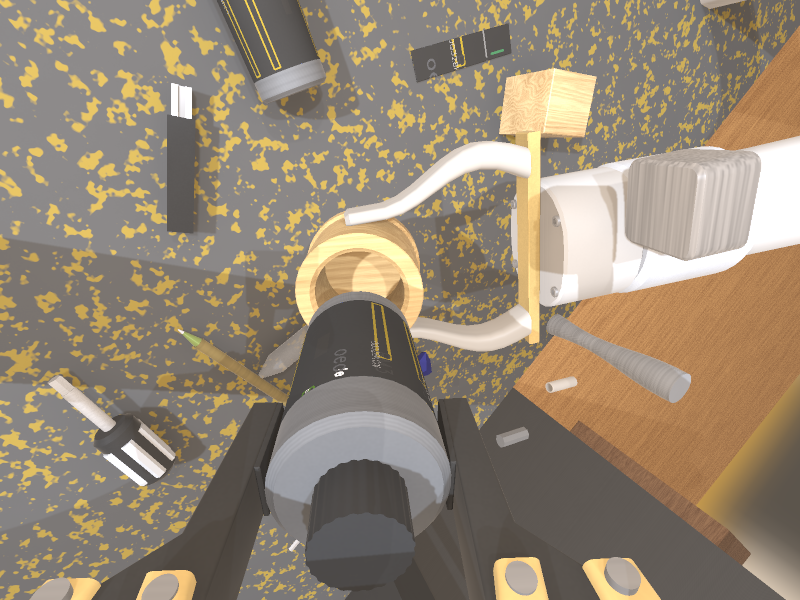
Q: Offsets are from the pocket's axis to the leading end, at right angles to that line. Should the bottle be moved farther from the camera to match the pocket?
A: No
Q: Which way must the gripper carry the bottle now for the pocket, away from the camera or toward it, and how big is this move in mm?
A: Toward the camera, 3.7 mm.
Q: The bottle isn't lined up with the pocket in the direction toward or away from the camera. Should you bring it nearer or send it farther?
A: Nearer
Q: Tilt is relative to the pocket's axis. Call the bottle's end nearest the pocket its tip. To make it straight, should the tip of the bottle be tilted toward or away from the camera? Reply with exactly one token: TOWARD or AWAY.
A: TOWARD
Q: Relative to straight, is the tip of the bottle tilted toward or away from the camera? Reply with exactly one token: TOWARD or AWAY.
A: AWAY
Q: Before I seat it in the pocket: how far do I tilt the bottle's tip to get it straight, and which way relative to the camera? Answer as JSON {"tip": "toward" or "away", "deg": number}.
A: {"tip": "toward", "deg": 4}
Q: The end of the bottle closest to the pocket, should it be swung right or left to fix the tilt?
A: It should be swung right.
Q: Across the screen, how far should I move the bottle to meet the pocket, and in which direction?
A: 1.7 mm to the left
